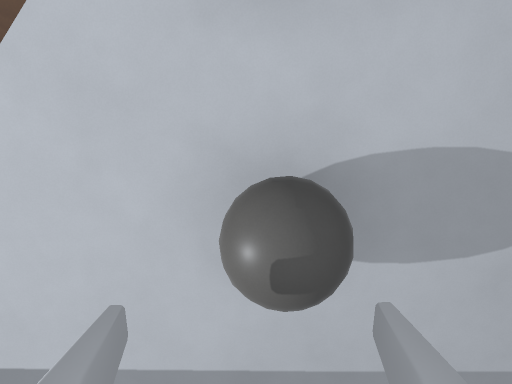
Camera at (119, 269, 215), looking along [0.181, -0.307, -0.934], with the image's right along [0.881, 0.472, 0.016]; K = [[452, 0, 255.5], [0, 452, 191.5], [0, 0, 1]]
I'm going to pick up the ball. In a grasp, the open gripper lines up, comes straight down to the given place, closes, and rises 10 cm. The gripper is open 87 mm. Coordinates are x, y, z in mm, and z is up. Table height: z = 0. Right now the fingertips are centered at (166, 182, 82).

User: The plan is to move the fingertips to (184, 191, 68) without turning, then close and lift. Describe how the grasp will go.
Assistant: The fingers miss it, and close on air.

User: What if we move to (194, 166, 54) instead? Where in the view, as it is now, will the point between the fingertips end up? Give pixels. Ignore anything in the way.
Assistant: (289, 331)

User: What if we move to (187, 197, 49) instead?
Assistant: (311, 264)
